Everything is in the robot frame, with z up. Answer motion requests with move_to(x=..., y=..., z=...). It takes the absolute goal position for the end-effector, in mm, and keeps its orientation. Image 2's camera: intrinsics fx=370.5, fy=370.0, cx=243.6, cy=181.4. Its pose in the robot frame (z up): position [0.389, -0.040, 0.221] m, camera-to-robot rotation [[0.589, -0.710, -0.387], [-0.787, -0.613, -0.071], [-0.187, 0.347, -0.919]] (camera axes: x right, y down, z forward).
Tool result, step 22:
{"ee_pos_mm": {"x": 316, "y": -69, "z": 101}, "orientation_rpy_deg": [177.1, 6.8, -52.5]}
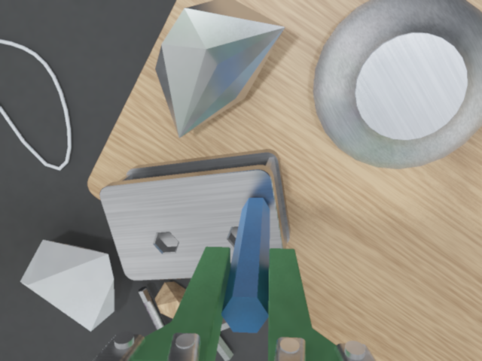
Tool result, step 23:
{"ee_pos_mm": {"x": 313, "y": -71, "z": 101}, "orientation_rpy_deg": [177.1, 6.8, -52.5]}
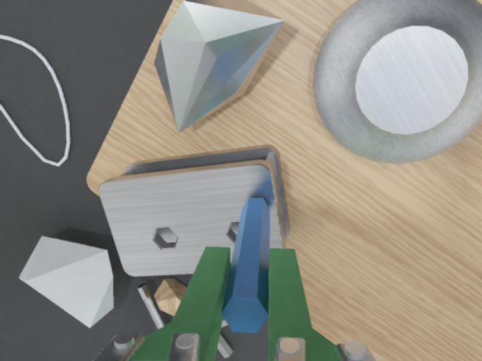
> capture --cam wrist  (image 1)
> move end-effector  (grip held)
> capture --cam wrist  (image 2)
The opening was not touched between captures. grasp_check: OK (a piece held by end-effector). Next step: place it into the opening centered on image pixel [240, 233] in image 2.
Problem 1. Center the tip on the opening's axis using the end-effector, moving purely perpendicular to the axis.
move_to(x=294, y=-74, z=101)
